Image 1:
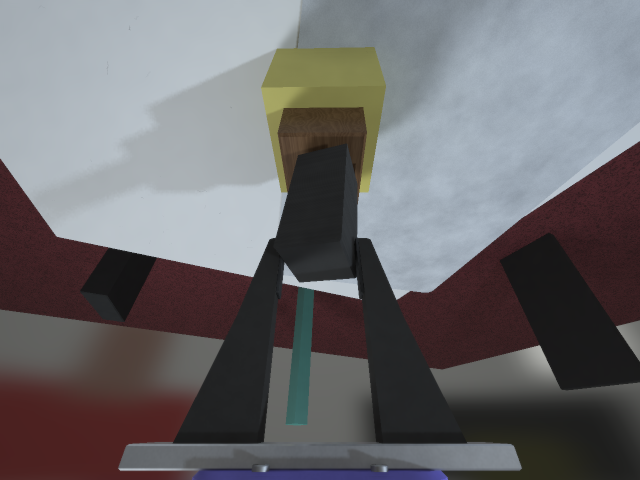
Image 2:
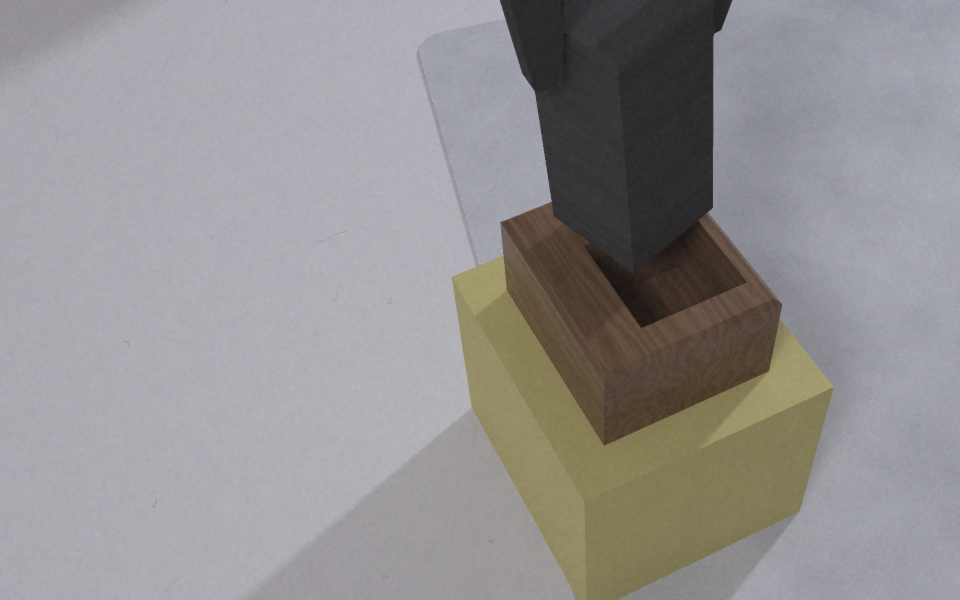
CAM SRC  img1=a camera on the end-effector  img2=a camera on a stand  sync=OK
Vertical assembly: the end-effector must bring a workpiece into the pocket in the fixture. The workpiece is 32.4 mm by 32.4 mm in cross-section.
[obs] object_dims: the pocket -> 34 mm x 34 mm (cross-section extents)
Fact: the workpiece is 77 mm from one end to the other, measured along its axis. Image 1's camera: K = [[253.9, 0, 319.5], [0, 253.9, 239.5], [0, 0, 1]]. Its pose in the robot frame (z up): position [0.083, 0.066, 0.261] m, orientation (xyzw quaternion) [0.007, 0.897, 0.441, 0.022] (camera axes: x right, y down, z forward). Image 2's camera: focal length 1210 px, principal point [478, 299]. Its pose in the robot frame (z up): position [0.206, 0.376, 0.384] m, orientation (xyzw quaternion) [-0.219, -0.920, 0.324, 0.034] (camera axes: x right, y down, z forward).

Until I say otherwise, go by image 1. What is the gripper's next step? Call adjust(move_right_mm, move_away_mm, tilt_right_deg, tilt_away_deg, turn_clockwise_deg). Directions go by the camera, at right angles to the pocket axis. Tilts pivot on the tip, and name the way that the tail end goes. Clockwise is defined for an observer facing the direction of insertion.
adjust(1.3, 16.2, 4, 1, 17)
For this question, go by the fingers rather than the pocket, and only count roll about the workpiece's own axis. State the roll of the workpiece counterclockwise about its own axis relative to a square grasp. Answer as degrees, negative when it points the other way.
18
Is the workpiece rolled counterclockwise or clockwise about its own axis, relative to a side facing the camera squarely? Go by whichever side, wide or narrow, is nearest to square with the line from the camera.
Counterclockwise
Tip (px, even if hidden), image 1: [329, 169]
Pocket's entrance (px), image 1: [330, 182]
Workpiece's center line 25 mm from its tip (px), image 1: [326, 193]
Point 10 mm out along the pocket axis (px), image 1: [330, 191]
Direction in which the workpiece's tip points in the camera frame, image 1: [0.10, -0.77, 0.63]
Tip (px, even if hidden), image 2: [632, 214]
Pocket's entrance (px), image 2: [663, 263]
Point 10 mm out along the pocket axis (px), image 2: [665, 240]
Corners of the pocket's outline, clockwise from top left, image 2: [583, 245], [684, 203], [747, 282], [641, 328]
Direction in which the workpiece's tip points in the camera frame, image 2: [0.15, 0.60, 0.78]
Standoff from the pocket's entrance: 5.9 mm
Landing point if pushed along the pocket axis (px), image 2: [632, 227]
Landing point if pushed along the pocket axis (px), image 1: [329, 164]
